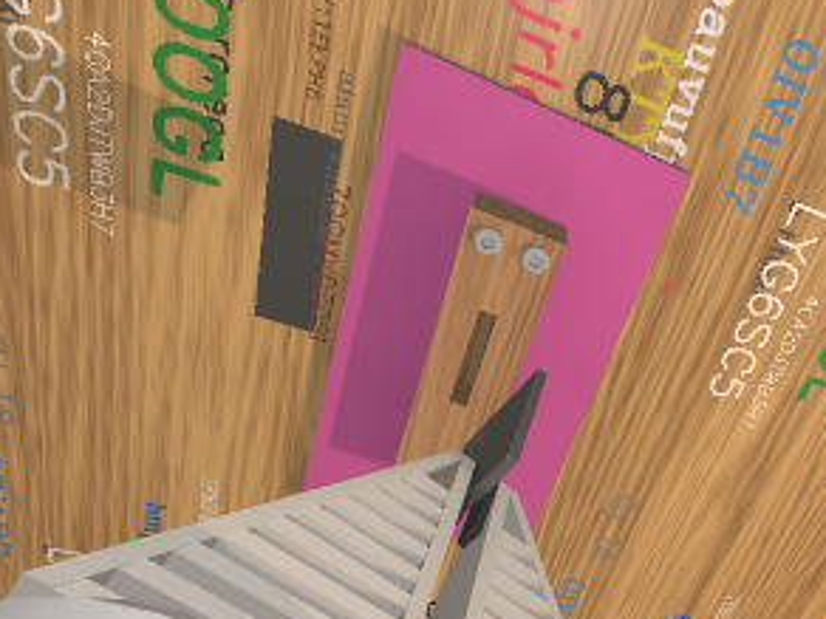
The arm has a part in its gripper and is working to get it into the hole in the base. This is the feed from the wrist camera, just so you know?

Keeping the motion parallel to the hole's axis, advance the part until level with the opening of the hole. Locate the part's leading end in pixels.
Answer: (517, 335)

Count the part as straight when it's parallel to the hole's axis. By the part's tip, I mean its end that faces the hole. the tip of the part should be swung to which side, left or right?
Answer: left

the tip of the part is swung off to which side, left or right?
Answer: right

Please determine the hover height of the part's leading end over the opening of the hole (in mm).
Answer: 35.7

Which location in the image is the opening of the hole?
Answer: (472, 360)

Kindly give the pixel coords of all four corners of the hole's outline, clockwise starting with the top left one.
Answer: (479, 309), (497, 316), (466, 407), (449, 401)

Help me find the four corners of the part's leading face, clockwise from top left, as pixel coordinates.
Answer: (539, 367), (547, 374), (474, 449), (466, 443)

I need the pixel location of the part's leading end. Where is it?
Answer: (505, 409)

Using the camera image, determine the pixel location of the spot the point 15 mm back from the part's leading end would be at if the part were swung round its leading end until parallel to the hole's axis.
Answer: (499, 450)

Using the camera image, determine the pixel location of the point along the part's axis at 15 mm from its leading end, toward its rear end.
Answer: (489, 449)

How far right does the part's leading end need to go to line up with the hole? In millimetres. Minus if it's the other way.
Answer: -9.1

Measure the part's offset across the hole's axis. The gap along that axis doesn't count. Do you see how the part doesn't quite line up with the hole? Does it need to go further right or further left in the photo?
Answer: It needs to go further left.

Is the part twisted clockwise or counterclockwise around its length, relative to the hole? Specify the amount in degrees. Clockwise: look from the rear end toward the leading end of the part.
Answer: 20° clockwise

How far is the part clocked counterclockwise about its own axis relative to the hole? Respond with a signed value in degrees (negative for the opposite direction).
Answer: -20

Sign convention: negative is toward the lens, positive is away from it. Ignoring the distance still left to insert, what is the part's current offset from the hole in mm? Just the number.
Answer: -9.1
